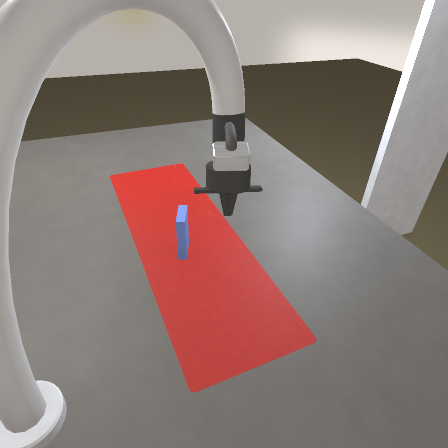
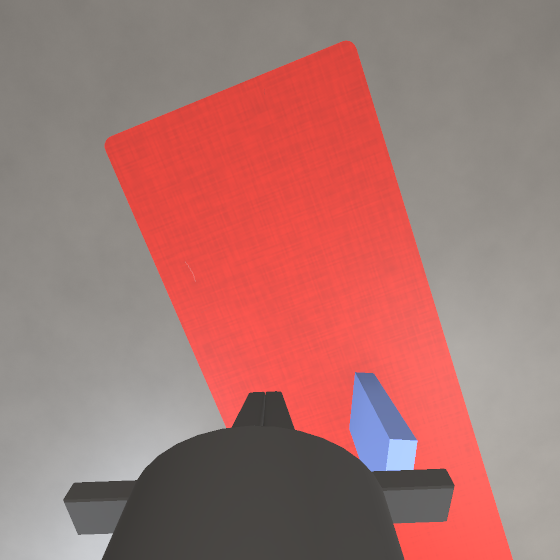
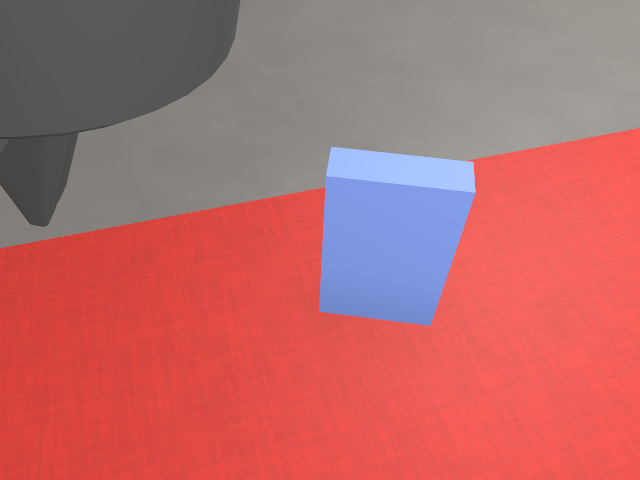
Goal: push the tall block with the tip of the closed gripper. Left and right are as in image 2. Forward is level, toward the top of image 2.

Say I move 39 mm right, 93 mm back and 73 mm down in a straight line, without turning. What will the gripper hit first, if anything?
Nothing
